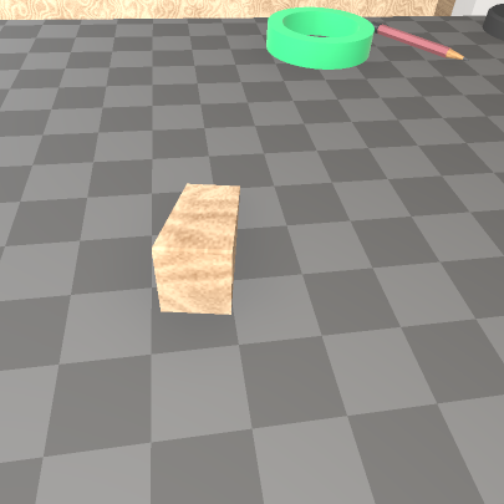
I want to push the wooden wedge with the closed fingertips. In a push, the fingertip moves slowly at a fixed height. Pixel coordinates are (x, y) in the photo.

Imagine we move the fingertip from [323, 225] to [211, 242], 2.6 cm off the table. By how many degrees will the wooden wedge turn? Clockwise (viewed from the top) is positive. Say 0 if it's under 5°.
24
